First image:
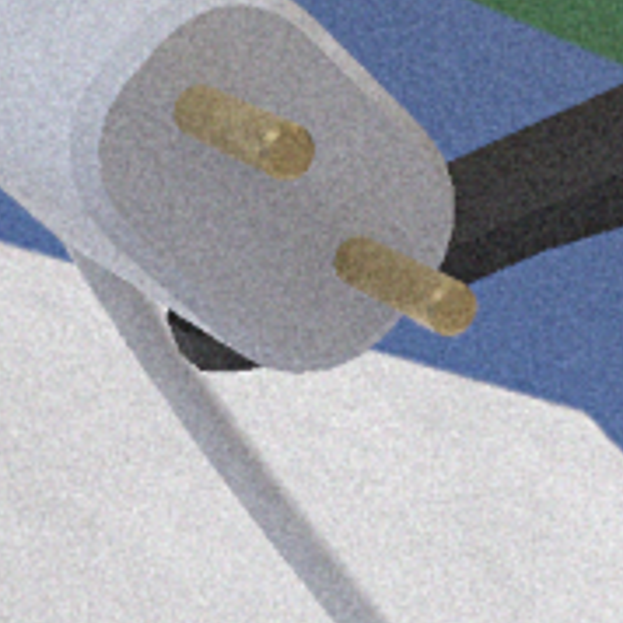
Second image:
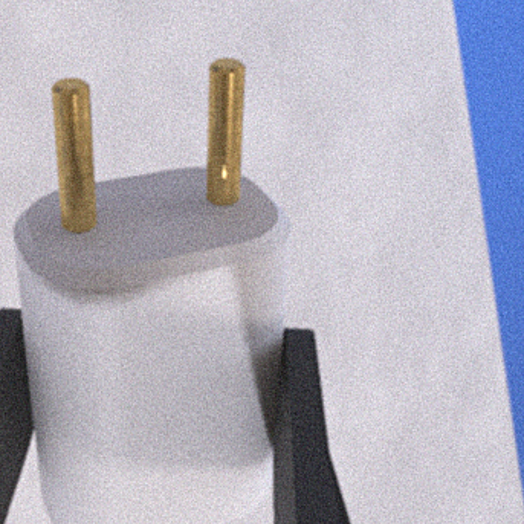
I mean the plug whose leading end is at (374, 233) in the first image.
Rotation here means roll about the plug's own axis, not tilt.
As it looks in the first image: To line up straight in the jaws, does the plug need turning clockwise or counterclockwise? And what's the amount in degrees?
26° clockwise
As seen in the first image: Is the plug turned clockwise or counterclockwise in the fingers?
Counterclockwise
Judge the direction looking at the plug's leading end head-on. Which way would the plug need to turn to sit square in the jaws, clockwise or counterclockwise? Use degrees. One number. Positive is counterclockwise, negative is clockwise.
-26
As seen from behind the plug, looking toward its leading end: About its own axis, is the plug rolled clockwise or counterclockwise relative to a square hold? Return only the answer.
Clockwise
